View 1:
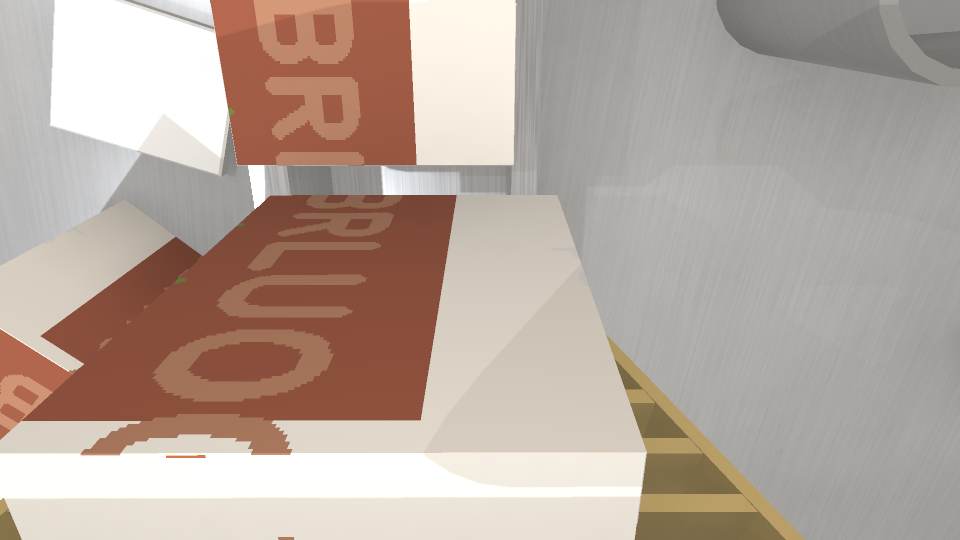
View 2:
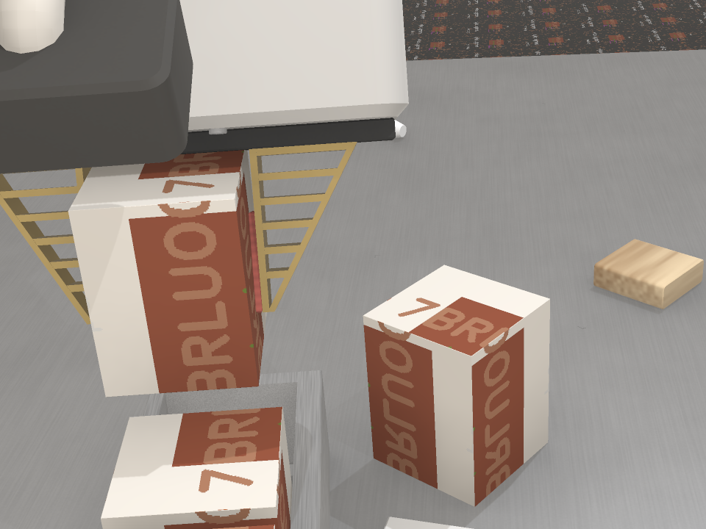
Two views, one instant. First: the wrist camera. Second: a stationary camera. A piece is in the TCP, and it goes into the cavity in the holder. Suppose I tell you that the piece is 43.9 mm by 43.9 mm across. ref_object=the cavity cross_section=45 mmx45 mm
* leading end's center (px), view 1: (420, 321)
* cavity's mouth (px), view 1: (405, 269)
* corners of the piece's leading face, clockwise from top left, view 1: (270, 195), (557, 194), (546, 426), (305, 427)
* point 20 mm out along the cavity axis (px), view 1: (391, 311)
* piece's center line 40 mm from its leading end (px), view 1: (383, 499)
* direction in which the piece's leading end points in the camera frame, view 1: [0.00, -0.41, 0.91]
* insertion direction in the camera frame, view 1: [0.00, -0.40, 0.92]
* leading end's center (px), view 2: (190, 352)
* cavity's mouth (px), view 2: (225, 425)
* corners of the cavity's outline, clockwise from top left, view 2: (164, 390), (297, 381), (293, 464), (144, 474)
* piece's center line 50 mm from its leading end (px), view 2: (167, 201)
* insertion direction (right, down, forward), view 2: [0.07, 0.89, 0.45]
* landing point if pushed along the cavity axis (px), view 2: (203, 432)
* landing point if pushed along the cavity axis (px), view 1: (435, 254)

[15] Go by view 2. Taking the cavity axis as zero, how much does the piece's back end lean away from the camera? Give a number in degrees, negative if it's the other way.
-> +0.7

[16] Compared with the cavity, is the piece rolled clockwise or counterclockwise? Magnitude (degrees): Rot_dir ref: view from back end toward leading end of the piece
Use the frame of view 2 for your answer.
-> 0.0°

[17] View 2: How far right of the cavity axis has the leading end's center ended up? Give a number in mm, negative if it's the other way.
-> -7

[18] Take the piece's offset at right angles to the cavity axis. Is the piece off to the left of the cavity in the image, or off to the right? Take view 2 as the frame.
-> It's off to the left.

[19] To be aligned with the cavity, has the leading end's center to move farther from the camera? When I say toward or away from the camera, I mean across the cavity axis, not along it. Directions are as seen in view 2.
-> yes

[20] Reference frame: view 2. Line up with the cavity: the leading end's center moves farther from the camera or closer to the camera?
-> farther

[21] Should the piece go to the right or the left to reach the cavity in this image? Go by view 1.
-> The left

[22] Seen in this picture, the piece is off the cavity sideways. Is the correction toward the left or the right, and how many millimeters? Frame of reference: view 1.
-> Toward the left, 5 mm
